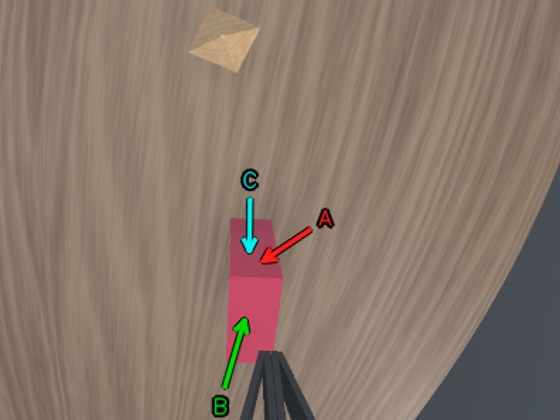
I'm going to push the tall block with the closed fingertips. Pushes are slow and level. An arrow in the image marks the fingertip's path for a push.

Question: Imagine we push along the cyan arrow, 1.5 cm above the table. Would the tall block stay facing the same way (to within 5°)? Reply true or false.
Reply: true

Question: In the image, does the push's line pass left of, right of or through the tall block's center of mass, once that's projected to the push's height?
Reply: Through it

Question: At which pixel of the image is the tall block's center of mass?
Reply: (250, 285)

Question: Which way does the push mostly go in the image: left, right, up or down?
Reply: down

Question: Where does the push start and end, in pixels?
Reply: From (250, 199) to (249, 250)
